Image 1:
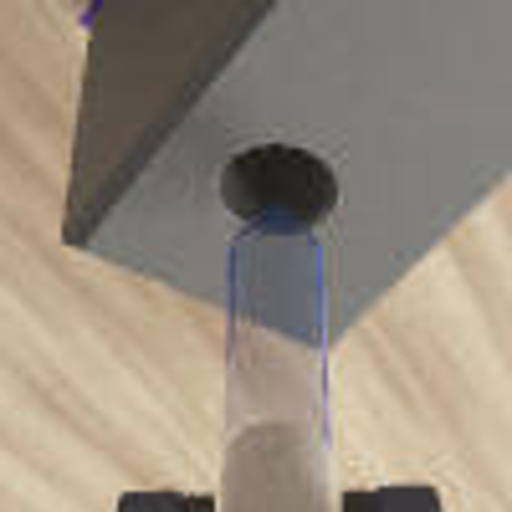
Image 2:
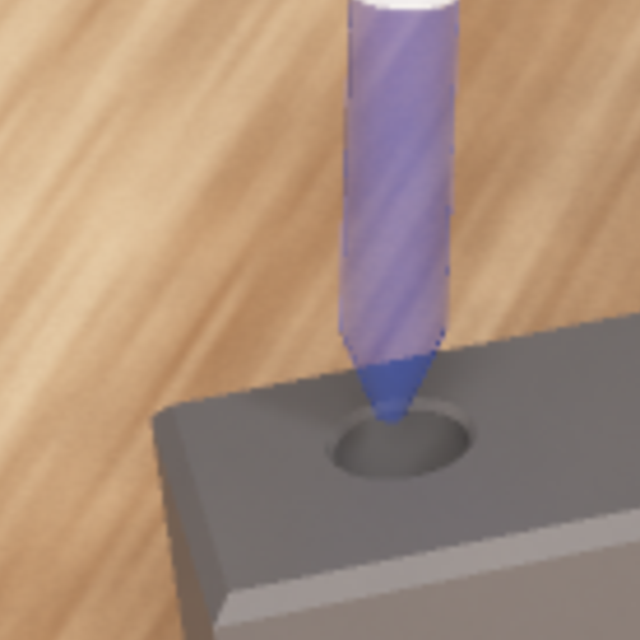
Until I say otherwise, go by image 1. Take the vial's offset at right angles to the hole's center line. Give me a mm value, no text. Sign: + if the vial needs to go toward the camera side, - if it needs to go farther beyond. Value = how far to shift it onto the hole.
0.8
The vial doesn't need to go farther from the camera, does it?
No, it doesn't.
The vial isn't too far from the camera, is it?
Yes, it is.
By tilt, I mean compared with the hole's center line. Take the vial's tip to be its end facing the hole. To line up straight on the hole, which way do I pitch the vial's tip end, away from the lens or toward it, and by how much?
Toward the lens, 11°
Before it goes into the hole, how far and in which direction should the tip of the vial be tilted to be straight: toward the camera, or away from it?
11° toward the camera
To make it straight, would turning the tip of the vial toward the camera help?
Yes
